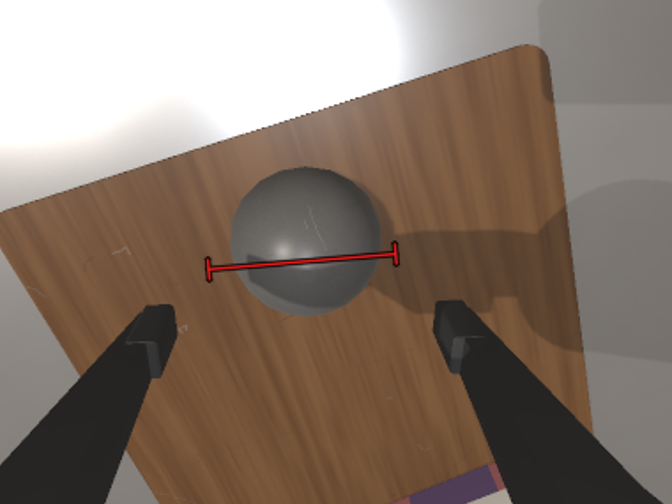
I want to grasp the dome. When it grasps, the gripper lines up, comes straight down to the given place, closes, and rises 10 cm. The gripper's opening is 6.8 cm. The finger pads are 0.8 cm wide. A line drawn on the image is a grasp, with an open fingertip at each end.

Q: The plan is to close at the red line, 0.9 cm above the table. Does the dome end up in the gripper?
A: Yes.
